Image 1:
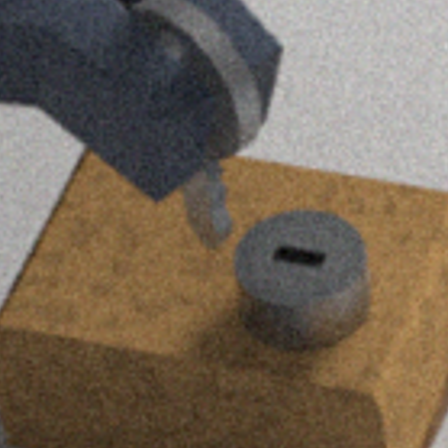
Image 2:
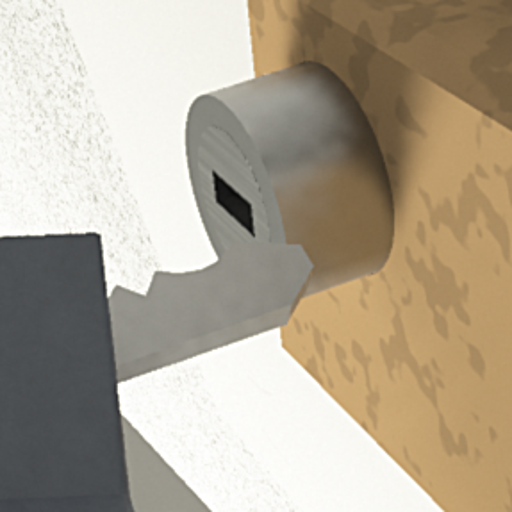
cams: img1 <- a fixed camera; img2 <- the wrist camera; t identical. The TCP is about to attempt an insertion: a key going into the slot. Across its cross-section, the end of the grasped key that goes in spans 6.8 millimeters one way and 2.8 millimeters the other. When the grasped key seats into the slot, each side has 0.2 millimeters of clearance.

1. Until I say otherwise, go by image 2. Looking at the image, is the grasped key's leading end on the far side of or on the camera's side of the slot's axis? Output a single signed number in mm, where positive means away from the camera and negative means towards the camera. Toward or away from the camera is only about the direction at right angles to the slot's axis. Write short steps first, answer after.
Image 2: tip at x=304, y=265, slot at x=233, y=202
Image 1: tip at x=214, y=242, slot at x=299, y=256
Let g be the gap along the axis, d the offset away from image 2's camera, and s the offset downward in image 2
s ≈ 6.3 mm
In image 2 it looks -3.4 mm out along the axis: 0.94 g + 0.34 d - 0.01 s = -3.4
In image 1 it looks -11.2 mm across the axis (right is positive): 0.99 d - 0.17 s = -11.2
Solving: g = 0.2 mm, d = -10.2 mm
=> -10.2
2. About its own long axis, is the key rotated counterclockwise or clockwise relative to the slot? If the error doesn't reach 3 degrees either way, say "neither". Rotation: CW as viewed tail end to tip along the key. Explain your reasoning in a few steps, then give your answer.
Across its tip, its midline runs from x=297, y=255 to x=310, y=276
Matched to the slot, that would run from x=297, y=259 to x=311, y=272
So it's rolled about 27° clockwise
=> Clockwise
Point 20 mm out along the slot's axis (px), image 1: x=286, y=147
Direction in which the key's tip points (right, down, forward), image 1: [0.03, 0.67, 0.74]
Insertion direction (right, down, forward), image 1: [0.03, 0.67, 0.74]
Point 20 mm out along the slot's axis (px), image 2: x=1, y=280
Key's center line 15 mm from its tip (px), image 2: x=117, y=330
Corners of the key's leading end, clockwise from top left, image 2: x=300, y=244, x=313, y=266, x=307, y=287, x=295, y=265
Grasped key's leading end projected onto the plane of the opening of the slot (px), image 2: x=306, y=265
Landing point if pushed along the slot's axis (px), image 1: x=214, y=243
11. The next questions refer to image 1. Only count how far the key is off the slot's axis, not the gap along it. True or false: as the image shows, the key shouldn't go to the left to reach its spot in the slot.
True
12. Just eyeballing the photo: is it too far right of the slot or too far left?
It's too far left.
